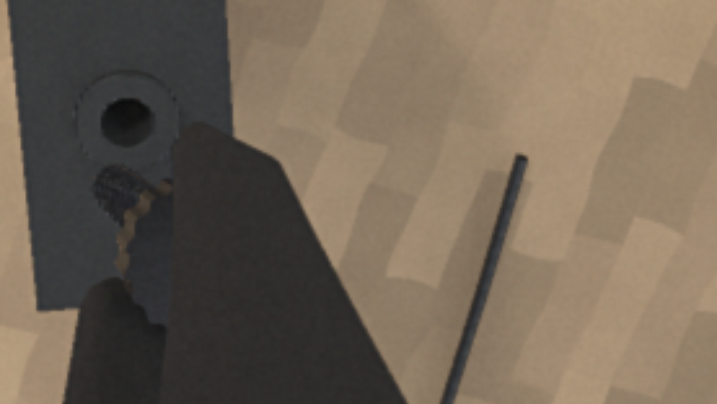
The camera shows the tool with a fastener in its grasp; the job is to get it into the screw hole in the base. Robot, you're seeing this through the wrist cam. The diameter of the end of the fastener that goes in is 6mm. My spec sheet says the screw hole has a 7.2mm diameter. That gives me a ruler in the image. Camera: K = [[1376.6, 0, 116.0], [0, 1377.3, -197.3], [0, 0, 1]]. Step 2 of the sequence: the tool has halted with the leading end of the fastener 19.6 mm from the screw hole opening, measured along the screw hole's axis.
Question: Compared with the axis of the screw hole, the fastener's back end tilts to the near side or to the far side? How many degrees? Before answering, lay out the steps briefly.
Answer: Leading end at [115, 187]
20 mm back along its center line: [152, 219]
If it were straight, that would be at [121, 277]
The difference has a component of 49.6 px to the near side
At about 8.38 px/mm, that's 49.6 / 8.38 = 5.9 mm
Its back end leans asin(5.9 / 20) = 17° that way, so its leading end points to the far side
=> near side, 17°
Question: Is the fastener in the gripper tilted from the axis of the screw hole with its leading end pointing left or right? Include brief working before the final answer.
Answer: Leading end at [115, 187]
20 mm back along its center line: [152, 219]
If it were straight, that would be at [121, 277]
The difference has a component of 35.2 px right
At about 9.25 px/mm, that's 35.2 / 9.25 = 3.8 mm
Its back end leans asin(3.8 / 20) = 11° that way, so its leading end points left
=> left
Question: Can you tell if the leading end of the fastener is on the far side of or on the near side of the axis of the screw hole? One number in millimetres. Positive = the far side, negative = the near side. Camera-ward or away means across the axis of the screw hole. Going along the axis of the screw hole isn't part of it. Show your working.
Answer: Leading end at [115, 187], screw hole at [127, 124]
Gap along the axis ≈ 19.6 mm
Pushed straight in, it lands at [110, 117]
Its miss has a component of 8.4 px to the near side
Scale that way ≈ 6.8 px/mm
Offset = 8.4 / 6.8 = 1.2 mm
=> -1.2
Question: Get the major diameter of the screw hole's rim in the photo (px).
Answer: 53 px
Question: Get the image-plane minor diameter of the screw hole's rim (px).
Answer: 49 px
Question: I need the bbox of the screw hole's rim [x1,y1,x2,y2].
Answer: [100, 99, 153, 148]
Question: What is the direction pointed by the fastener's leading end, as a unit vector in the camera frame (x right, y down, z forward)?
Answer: [-0.20, 0.10, 0.97]
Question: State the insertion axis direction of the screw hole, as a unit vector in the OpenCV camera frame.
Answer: [-0.04, -0.22, 0.98]
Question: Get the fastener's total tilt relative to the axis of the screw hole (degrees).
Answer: 21°
